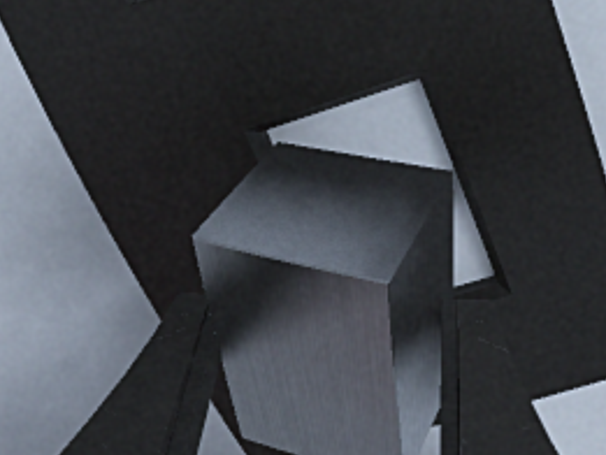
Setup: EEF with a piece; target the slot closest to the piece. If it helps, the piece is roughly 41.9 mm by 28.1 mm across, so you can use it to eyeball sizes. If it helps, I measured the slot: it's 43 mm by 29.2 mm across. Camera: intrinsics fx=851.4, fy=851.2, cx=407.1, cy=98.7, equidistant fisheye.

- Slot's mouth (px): (383, 217)
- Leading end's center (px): (371, 264)
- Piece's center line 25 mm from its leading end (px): (305, 370)
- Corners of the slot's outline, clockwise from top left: (258, 137), (419, 83), (498, 289), (352, 330)
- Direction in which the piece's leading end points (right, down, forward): [0.34, -0.46, 0.82]
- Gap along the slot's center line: 14.4 mm
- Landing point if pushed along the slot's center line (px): (377, 219)
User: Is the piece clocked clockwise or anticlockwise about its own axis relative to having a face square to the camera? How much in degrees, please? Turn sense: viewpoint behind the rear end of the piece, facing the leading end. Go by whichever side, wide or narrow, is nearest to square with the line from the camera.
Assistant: Anticlockwise, 27°
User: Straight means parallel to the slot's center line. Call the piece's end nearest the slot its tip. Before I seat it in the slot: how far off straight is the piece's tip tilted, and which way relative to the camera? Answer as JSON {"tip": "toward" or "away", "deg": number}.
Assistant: {"tip": "toward", "deg": 10}
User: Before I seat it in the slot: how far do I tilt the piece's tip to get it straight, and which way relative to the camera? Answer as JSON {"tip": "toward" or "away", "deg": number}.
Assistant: {"tip": "away", "deg": 10}
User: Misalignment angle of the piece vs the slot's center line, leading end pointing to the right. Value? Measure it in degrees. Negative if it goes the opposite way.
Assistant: 17
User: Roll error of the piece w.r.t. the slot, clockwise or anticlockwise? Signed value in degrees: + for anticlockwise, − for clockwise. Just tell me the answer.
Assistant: -19
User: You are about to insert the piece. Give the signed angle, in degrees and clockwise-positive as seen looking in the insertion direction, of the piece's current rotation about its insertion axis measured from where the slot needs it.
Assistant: +19°
